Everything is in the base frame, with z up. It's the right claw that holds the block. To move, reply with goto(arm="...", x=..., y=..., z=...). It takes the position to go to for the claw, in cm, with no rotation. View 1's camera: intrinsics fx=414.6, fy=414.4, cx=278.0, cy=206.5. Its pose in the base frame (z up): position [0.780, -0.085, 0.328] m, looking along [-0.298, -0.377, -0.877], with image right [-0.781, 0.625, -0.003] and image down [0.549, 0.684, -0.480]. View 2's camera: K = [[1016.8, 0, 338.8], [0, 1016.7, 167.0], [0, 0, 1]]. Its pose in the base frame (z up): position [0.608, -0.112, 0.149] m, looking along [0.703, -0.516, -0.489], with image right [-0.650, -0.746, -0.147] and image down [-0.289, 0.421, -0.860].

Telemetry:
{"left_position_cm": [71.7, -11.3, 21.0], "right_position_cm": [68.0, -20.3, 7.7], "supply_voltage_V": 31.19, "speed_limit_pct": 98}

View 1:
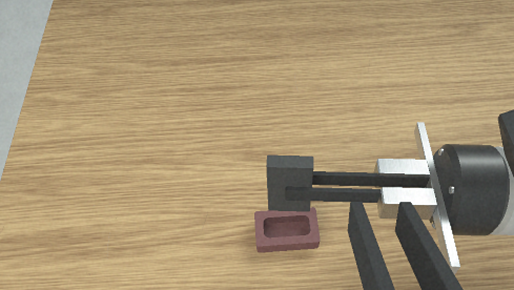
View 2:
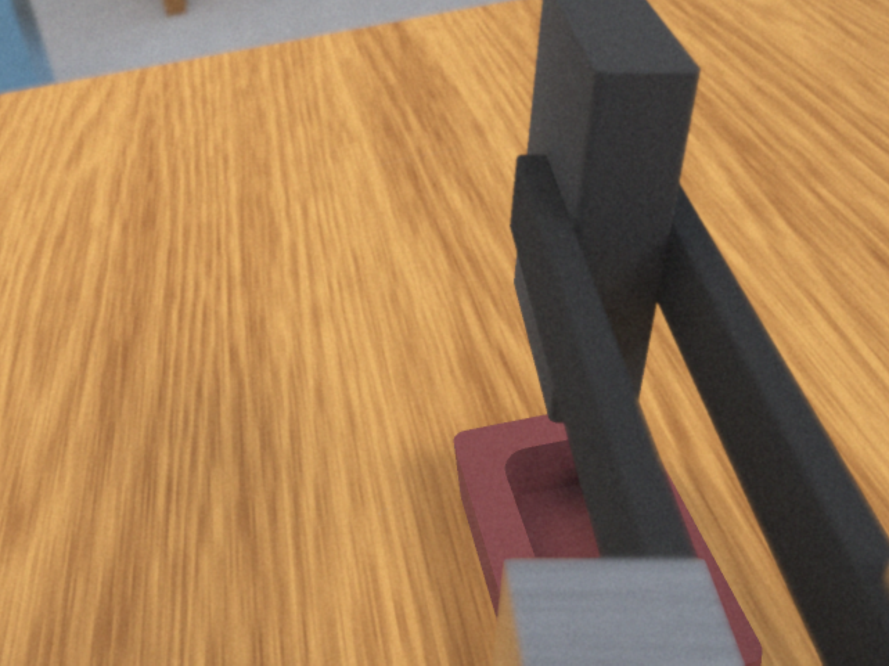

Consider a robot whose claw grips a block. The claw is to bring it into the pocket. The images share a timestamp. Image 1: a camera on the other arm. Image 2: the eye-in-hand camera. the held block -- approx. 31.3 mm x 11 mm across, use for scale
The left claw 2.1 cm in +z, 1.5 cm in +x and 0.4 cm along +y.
goto(arm="left", x=73.2, y=-10.9, z=23.1)
